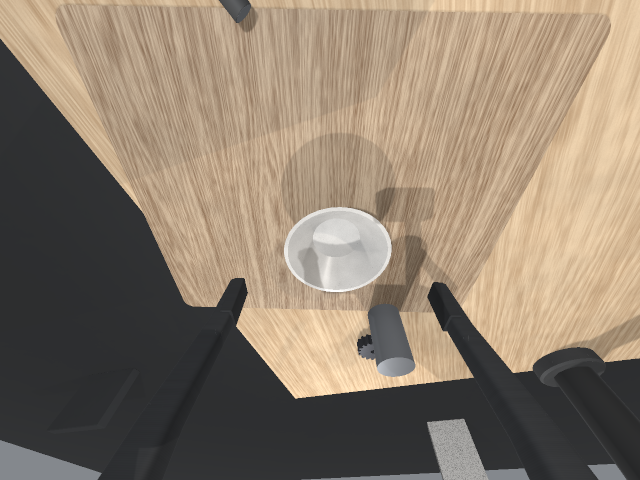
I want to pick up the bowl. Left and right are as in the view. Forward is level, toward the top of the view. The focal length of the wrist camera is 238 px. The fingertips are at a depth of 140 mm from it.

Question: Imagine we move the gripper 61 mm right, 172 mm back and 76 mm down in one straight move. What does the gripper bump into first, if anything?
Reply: Nothing
